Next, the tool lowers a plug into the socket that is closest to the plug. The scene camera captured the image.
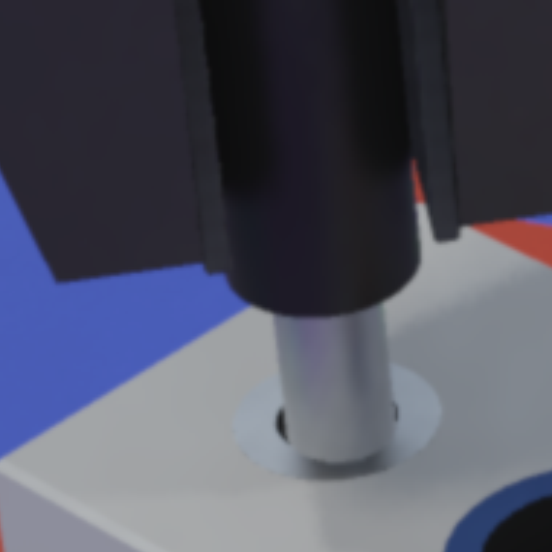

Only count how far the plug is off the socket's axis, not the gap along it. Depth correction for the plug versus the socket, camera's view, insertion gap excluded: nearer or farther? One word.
farther
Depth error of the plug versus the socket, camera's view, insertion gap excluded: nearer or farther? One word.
nearer
